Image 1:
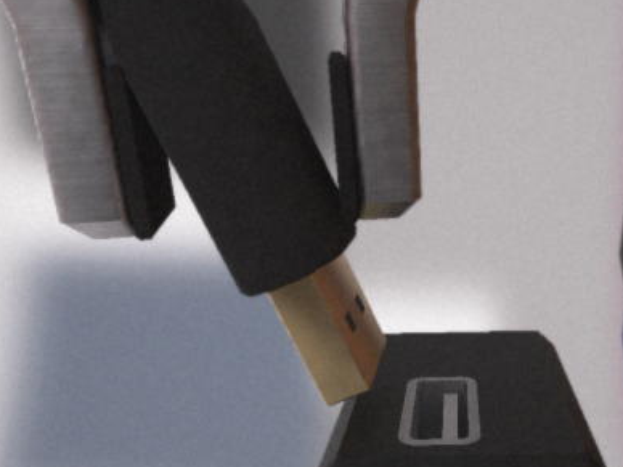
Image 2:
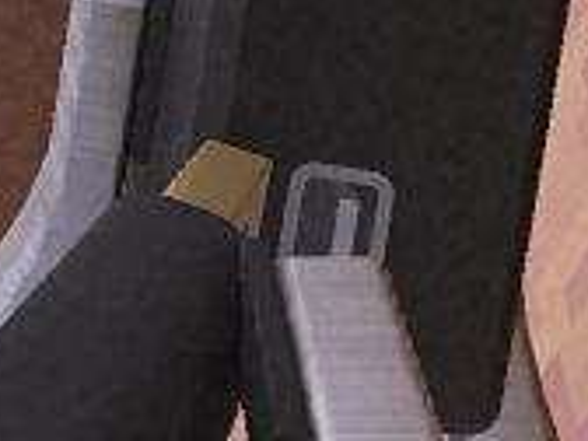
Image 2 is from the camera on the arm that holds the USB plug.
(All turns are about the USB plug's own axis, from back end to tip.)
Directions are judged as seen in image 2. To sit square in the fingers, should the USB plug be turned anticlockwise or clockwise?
Anticlockwise
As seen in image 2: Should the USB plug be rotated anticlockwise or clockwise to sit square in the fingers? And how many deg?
Anticlockwise, 12 deg
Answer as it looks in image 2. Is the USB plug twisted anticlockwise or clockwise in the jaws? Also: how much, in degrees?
Clockwise, 12 deg
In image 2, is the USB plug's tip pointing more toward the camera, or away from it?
Away
